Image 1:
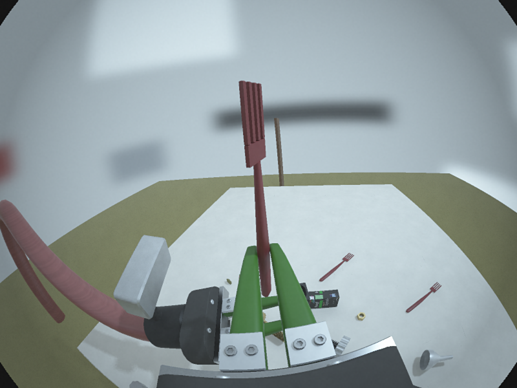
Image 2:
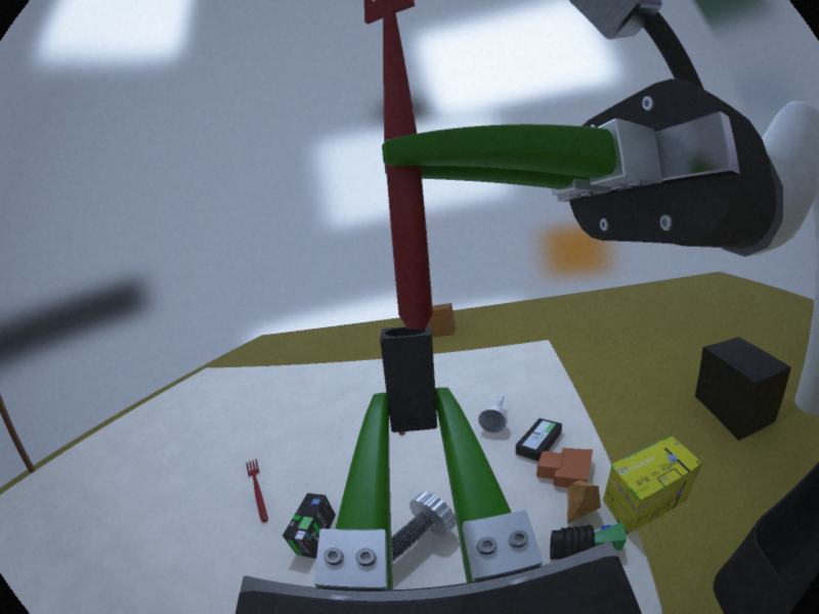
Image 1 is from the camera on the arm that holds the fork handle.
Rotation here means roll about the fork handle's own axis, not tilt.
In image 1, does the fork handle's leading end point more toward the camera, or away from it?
Away

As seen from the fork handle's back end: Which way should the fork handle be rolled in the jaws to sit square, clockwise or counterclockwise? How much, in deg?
28° counterclockwise

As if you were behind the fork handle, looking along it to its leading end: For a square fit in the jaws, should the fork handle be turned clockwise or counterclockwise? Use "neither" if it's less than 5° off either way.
Counterclockwise
